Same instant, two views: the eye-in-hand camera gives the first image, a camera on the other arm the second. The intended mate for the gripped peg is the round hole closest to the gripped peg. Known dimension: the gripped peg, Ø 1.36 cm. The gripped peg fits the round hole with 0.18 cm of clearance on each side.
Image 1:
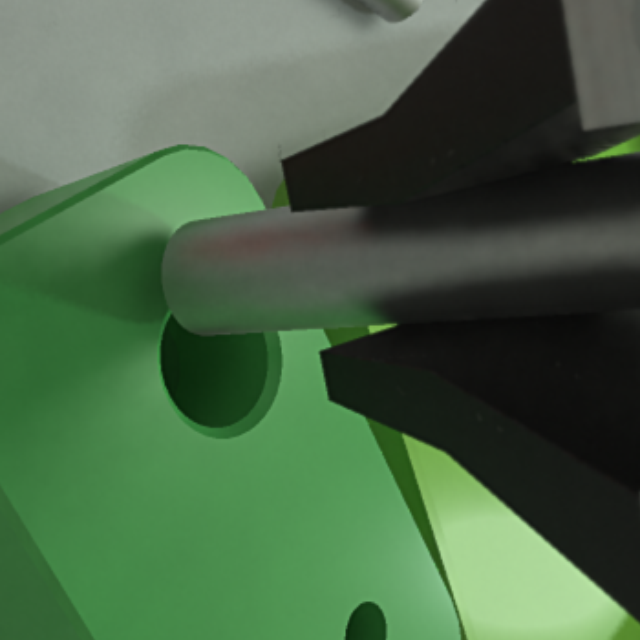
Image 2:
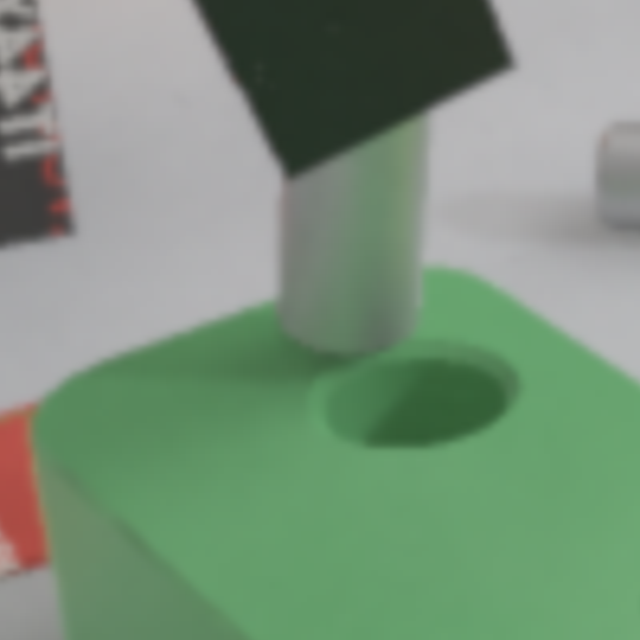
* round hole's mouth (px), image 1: (223,356)
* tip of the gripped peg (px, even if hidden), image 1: (194,278)
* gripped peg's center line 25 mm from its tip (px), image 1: (372,259)
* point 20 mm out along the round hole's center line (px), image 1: (342,343)
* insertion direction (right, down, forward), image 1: [-0.74, 0.15, 0.66]
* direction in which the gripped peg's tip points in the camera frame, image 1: [-0.83, 0.09, 0.55]
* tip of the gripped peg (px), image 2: (347,327)
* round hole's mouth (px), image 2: (414,392)
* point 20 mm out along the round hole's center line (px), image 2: (393,201)
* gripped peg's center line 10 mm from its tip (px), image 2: (352,236)
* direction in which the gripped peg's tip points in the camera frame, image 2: [-0.09, 0.84, 0.53]
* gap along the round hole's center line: 2.5 mm
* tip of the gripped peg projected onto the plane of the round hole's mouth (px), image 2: (350,350)
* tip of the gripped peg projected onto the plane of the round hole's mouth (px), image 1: (181,281)

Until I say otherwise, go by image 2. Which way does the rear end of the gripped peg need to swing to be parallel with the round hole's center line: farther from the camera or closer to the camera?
farther

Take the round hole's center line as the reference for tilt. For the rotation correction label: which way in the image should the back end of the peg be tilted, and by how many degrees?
Left, 8°

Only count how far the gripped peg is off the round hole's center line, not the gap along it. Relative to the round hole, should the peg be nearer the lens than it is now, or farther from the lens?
Nearer

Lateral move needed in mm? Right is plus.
5.5 mm

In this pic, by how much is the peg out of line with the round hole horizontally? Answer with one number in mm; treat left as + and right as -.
+5.5 mm

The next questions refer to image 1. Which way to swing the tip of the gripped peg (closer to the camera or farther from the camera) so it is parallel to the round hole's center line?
farther
